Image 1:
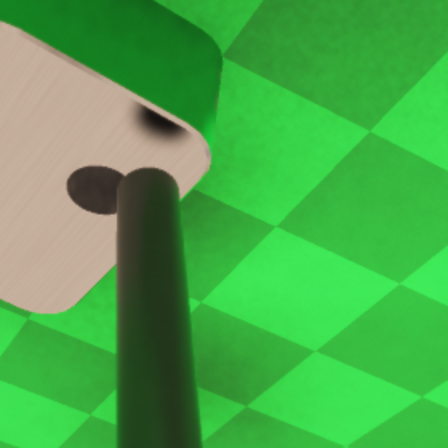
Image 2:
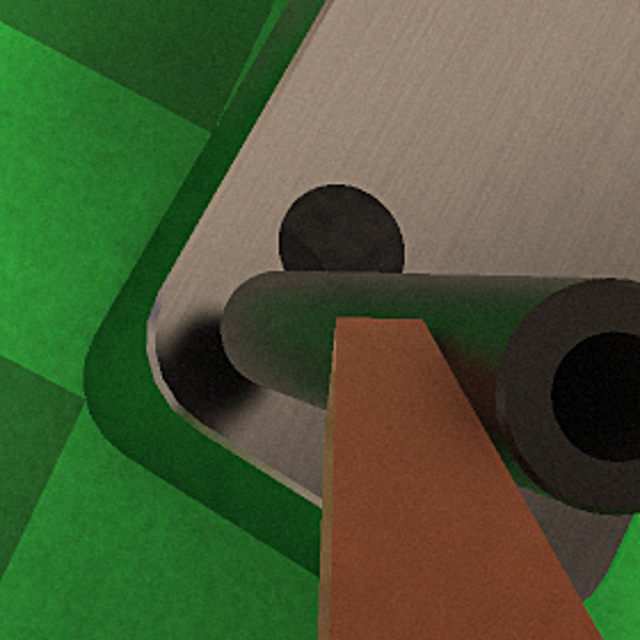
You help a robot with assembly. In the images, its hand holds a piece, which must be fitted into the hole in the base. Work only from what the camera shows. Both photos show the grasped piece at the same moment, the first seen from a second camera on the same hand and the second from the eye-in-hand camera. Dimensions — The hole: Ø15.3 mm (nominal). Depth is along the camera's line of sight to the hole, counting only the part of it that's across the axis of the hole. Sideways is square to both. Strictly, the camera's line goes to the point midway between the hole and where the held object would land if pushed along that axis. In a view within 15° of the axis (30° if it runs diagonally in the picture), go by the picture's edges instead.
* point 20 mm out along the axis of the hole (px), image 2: (411,209)
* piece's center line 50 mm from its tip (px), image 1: (156,372)
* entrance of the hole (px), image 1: (100,190)

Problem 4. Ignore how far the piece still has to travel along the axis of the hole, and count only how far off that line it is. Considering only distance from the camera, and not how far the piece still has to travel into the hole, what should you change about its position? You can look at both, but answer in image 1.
Move it farther from the camera

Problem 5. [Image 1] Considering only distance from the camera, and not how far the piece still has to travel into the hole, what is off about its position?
It is too close to the camera

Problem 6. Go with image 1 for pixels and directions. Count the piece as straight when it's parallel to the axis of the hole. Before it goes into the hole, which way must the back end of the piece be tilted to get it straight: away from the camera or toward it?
The back end must be tilted 13° away from the camera.
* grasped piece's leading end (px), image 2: (279,329)

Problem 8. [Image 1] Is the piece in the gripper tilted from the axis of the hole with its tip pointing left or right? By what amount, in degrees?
left, 7 degrees
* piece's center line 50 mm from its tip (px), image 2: (395,352)
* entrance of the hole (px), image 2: (342,248)
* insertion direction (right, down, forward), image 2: [-0.16, 0.26, 0.95]
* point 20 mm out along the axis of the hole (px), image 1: (84,260)
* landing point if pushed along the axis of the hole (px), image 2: (248,344)
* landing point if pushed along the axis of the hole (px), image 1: (154,157)
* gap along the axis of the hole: 11 mm
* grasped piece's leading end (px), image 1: (148,193)

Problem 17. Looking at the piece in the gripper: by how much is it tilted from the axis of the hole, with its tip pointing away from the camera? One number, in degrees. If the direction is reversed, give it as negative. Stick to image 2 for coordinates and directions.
13

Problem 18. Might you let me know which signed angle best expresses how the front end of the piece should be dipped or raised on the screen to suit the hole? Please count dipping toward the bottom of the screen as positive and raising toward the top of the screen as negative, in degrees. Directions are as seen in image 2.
+6°
